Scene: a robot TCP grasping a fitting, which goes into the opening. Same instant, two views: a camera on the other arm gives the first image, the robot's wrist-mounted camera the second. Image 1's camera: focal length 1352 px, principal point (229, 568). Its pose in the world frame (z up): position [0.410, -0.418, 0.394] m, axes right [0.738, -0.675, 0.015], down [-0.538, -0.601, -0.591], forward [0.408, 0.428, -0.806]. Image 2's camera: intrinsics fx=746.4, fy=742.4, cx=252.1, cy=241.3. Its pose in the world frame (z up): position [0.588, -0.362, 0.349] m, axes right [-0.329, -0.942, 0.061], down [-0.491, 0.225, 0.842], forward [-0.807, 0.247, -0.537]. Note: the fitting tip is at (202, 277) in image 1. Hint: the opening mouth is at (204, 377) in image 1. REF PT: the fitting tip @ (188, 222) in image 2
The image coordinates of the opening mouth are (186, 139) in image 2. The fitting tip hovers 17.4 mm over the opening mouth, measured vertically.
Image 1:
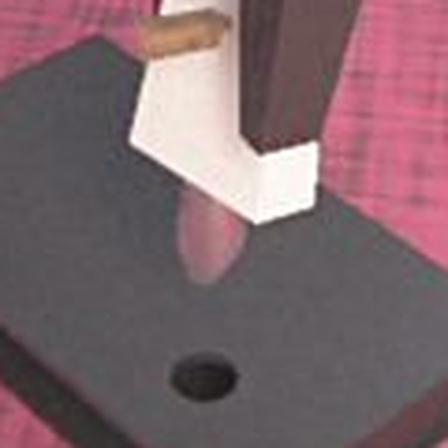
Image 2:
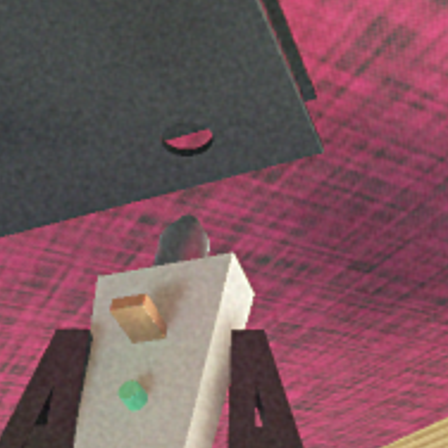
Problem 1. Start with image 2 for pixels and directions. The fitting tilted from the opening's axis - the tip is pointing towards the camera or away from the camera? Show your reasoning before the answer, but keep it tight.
If it were straight, the fitting would be seen about 56° from end-on
It's seen about 45° from end-on
Its rear end leans 56 - 45 = 11° towards the camera, so its tip points away from the camera
So: Away
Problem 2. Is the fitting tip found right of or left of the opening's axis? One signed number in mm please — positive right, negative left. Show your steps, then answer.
Tip at (188, 222), opening at (186, 139)
Gap along the axis ≈ 17.4 mm
Pushed straight in, it lands at (187, 140)
Its miss has a component of 0.4 px right
Scale that way ≈ 5.74 px/mm
Offset = 0.4 / 5.74 = 0.1 mm
So: 0.1
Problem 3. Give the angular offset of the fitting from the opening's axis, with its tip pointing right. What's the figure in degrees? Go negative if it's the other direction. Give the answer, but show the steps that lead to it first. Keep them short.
Tip at (188, 222)
30 mm back along its center line: (157, 375)
If it were straight, that would be at (192, 397)
The difference has a component of 33.6 px left
At about 7.32 px/mm, that's 33.6 / 7.32 = 4.6 mm
Its rear end leans asin(4.6 / 30) = 9° that way, so its tip points right
So: 9
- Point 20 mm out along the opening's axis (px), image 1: (203, 260)
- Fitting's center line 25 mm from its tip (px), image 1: (235, 78)
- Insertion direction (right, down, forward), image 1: [-0.01, 0.59, 0.81]
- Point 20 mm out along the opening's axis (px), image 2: (188, 235)
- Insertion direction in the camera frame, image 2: [-0.06, -0.84, 0.54]
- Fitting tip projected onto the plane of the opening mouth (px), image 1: (202, 377)
